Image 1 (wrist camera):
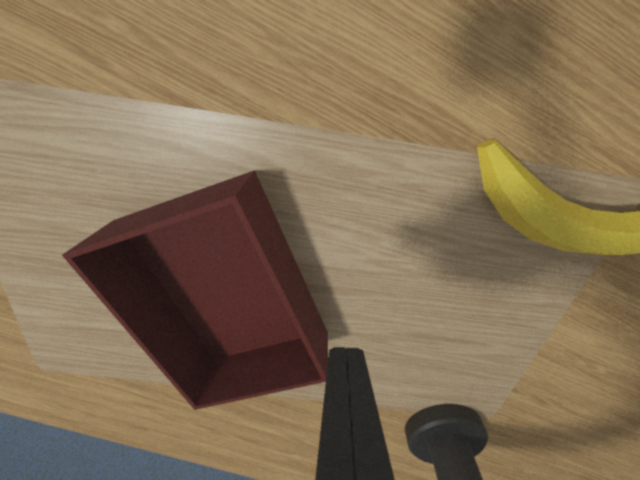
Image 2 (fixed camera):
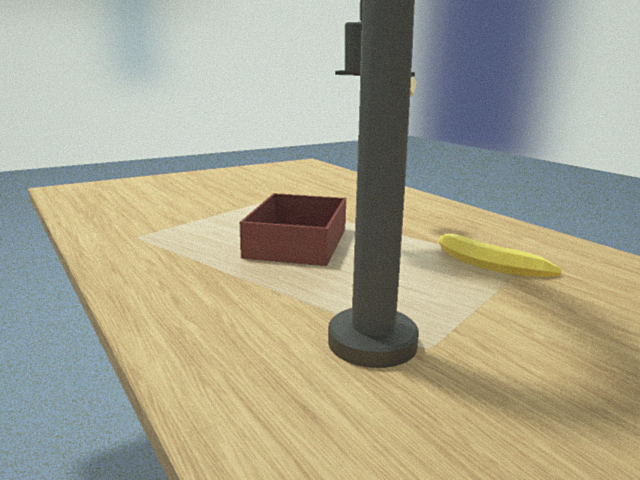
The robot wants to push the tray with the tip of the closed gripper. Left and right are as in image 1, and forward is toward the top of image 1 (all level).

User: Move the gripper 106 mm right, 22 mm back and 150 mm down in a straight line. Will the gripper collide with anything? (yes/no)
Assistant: yes
